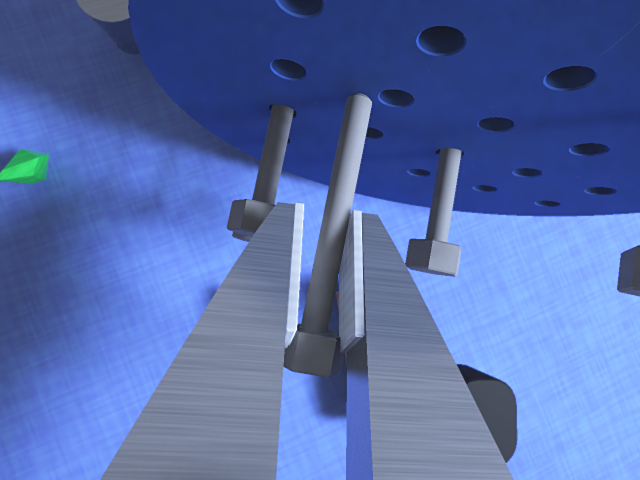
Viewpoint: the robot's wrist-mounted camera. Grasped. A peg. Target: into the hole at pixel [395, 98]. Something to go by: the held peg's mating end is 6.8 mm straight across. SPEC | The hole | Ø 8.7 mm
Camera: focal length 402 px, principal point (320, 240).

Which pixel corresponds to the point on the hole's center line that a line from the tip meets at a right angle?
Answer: (395, 99)

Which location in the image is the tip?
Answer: (360, 97)

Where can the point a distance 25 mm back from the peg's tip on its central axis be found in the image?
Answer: (341, 190)

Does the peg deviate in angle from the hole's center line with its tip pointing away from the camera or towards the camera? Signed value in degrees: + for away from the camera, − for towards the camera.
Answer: -1

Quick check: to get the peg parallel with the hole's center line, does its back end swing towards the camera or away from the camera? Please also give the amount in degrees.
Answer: 1° towards

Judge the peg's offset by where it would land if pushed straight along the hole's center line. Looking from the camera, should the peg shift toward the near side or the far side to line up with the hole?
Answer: Near side

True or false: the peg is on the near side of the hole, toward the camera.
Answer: False

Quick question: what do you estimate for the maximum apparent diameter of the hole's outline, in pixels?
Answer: 34

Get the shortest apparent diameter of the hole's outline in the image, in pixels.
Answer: 16

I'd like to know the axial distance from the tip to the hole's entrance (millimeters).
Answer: 0

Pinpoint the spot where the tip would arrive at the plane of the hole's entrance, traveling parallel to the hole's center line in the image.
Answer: (360, 97)

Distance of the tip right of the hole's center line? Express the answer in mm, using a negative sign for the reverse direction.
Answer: -9

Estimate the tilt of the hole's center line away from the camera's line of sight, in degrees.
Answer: 63

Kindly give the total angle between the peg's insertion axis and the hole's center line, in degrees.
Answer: 1
